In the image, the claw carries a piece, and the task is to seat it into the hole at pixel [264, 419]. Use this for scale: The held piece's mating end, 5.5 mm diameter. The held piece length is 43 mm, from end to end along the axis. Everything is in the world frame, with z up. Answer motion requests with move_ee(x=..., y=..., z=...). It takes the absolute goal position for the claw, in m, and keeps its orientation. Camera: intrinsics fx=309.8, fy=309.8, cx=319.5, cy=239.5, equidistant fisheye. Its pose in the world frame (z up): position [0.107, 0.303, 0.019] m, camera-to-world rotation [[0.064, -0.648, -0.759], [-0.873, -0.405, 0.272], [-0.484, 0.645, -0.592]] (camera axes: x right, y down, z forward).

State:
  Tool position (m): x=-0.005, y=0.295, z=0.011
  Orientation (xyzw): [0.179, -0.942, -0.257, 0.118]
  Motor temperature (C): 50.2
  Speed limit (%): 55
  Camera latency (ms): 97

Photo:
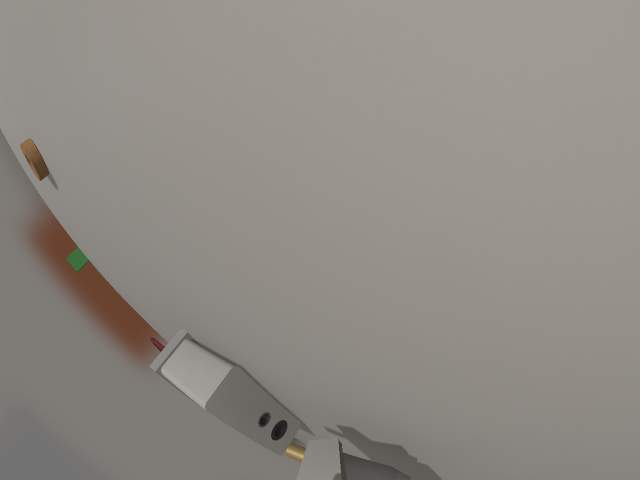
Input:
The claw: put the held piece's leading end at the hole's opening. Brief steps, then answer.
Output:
Now at x=-0.005, y=0.295, z=0.011
Move by x=-0.025, y=0.017, z=-0.006
x: -0.005 - 0.025 = -0.030
y: 0.295 + 0.017 = 0.312
z: 0.011 - 0.006 = 0.005
=> move_ee(x=-0.030, y=0.312, z=0.005)
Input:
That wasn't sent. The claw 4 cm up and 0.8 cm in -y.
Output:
move_ee(x=-0.005, y=0.287, z=0.051)
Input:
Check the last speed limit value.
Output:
55%
